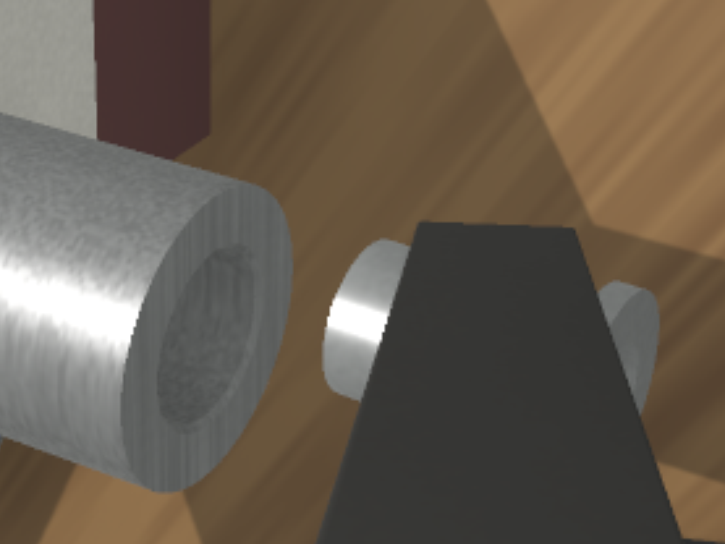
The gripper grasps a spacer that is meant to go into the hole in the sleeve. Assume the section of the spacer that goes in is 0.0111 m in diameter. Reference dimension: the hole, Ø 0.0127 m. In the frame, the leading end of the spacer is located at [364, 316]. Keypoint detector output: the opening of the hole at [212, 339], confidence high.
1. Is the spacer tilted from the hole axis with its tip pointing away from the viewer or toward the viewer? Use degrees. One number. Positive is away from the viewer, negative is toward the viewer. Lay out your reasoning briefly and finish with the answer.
If it were straight, the spacer would be seen about 68° from end-on
It's seen about 66° from end-on
Its rear end leans 68 - 66 = 2° toward the viewer, so its tip points away from the viewer
So: 2
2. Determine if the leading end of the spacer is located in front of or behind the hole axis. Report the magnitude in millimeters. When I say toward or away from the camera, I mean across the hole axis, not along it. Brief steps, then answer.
Tip at [364, 316], hole at [212, 339]
Gap along the axis ≈ 8.9 mm
Pushed straight in, it lands at [253, 282]
Its miss has a component of 21.7 px away from the viewer
Scale that way ≈ 6.4 px/mm
Offset = 21.7 / 6.4 = 3.4 mm
So: 3.4 mm behind
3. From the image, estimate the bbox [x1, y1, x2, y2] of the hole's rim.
[161, 250, 259, 427]
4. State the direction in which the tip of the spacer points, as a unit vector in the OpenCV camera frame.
[-0.88, -0.26, 0.40]
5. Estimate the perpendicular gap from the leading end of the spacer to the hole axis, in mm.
5.7
